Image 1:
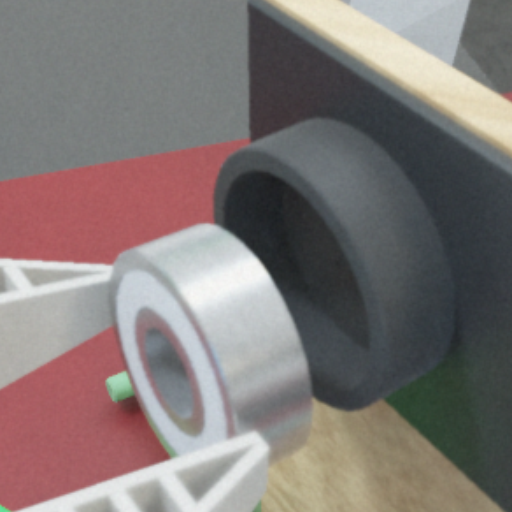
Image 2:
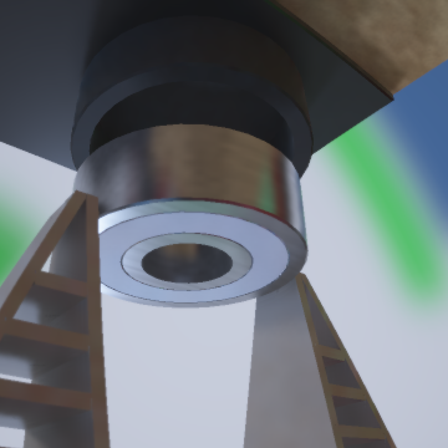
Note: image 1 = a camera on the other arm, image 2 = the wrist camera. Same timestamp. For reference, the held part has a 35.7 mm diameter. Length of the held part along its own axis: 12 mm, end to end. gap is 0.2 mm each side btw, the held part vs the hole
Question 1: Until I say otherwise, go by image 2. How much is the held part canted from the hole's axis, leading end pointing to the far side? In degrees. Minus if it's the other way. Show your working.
Leading end at [186, 197]
10 mm back along its center line: [186, 254]
If it were straight, that would be at [187, 252]
The difference has a component of 2.3 px to the far side
At about 3.45 px/mm, that's 2.3 / 3.45 = 0.7 mm
Its tail end leans asin(0.7 / 10) = 4° that way, so its leading end points to the near side
Final answer: -4

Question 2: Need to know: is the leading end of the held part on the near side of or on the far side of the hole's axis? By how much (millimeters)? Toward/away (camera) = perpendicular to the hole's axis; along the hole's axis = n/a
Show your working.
Image 2: leading end at [186, 197], hole at [192, 157]
Image 1: leading end at [239, 341], hole at [291, 283]
Let g be the gap along the axis, d the offset away from image 2's camera, and s the offset to the right in image 2
s ≈ -0.9 mm
In image 2 it looks 6.3 mm out along the axis: 0.76 g + 0.65 d = 6.3
In image 1 it looks 4.1 mm across the axis (down is positive): -0.98 d - 0.2 s = 4.1
Solving: g = 11.7 mm, d = -4.0 mm
Final answer: 4.0 mm to the near side

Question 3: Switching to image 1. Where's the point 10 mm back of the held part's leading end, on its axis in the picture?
[179, 368]

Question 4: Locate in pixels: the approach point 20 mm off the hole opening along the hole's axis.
[178, 340]

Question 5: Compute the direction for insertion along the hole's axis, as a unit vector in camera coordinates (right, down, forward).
[0.80, -0.39, 0.45]

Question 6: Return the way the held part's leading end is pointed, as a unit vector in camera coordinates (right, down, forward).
[0.82, -0.33, 0.46]

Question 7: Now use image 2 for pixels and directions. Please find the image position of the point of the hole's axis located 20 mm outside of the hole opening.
[193, 255]

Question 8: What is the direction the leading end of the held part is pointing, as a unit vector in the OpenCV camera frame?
[-0.02, -0.93, 0.38]

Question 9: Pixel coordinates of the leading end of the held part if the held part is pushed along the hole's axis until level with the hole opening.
[186, 142]

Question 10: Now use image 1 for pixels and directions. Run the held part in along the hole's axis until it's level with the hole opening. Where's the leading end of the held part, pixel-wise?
[304, 308]
